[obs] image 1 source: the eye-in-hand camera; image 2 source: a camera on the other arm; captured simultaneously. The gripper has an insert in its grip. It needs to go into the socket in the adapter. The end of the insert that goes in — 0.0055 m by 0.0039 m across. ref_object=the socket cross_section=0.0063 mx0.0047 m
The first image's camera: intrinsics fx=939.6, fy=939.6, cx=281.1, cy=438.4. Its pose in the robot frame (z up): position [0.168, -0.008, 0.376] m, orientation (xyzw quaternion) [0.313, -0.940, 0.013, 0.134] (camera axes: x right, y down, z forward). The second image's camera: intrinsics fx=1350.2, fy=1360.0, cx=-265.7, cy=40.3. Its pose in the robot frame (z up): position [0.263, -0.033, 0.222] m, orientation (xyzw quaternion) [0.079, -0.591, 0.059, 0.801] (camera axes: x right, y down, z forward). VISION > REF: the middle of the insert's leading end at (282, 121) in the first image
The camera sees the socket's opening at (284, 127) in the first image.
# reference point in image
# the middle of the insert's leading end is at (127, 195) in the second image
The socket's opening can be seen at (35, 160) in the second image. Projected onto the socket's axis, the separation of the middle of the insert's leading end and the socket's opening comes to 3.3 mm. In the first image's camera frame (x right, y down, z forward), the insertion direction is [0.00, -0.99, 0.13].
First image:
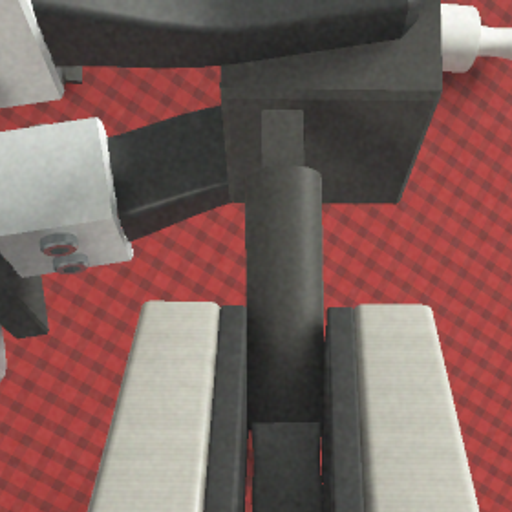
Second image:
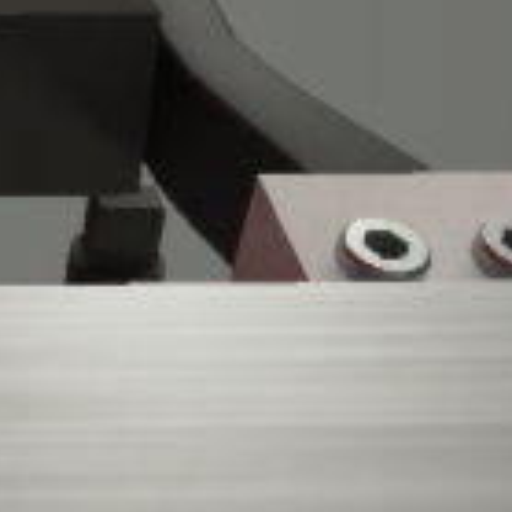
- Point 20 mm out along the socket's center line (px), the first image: (283, 313)
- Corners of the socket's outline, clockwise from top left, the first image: (261, 113), (307, 113), (304, 140), (261, 140)
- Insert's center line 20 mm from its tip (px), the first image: (285, 326)
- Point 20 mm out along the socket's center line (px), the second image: (17, 357)
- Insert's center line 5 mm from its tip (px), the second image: (119, 246)
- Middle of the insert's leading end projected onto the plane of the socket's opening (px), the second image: (132, 161)
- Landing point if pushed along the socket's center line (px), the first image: (282, 89)
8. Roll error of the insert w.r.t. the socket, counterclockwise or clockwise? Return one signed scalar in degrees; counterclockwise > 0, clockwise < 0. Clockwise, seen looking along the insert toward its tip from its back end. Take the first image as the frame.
+1
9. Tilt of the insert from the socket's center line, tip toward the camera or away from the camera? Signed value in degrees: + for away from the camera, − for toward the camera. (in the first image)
-2
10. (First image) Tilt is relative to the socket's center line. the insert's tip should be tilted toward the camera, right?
no
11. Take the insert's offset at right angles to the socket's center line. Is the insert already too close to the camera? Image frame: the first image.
Yes
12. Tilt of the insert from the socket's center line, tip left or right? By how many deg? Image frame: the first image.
1° left
